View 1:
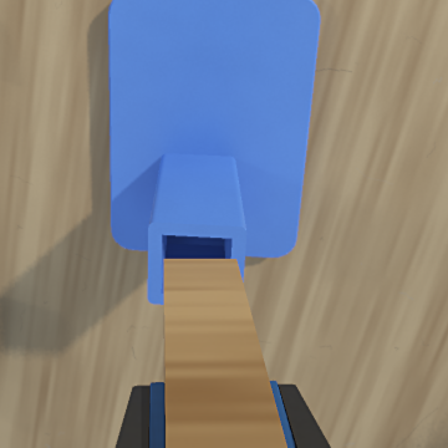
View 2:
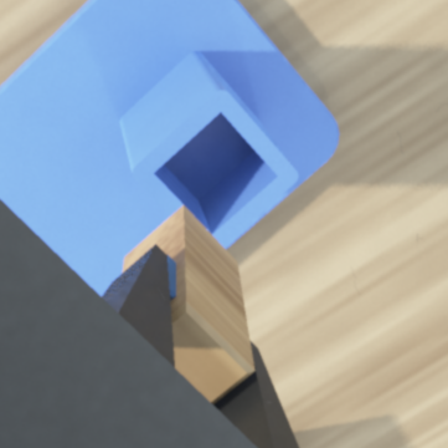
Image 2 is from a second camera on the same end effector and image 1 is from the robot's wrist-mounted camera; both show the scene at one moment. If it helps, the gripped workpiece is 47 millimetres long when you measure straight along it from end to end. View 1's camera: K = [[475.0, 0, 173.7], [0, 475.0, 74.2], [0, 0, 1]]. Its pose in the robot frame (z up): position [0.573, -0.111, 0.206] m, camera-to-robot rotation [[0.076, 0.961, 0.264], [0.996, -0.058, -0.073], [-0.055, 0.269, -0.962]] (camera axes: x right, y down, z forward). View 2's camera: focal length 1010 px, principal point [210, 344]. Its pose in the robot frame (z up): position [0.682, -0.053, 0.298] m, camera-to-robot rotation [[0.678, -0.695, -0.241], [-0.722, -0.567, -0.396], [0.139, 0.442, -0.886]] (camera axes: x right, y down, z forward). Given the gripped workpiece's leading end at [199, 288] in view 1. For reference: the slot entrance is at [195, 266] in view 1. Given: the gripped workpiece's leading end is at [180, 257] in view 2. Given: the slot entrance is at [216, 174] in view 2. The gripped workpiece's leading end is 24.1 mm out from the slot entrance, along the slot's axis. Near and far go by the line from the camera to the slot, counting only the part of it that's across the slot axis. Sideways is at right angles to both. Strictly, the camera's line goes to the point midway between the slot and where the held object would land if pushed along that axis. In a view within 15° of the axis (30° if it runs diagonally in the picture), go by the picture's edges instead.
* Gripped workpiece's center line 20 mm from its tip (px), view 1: [208, 364]
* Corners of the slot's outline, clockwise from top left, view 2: [153, 173], [220, 111], [277, 176], [212, 234]
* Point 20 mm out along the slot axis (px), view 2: [231, 206]
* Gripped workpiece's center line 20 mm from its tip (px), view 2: [181, 299]
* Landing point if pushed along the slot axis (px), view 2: [167, 215]
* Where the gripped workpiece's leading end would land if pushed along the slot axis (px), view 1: [199, 223]

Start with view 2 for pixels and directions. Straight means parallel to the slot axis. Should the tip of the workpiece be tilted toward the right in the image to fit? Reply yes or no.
no

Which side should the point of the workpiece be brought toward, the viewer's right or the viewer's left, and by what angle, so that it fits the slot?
The viewer's left, 5.4°

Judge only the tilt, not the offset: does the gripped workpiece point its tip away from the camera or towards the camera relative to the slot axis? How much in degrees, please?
2.9° away

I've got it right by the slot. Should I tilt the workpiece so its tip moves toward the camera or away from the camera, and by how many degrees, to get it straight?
Tip toward the camera, 2.9°

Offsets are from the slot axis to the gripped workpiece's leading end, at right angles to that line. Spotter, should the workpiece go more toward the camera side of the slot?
Yes

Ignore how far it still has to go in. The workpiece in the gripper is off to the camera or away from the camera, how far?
Away from the camera, 4.2 mm.

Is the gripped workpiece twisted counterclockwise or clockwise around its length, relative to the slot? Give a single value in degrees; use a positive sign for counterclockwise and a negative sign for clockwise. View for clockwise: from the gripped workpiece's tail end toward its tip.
+0.6
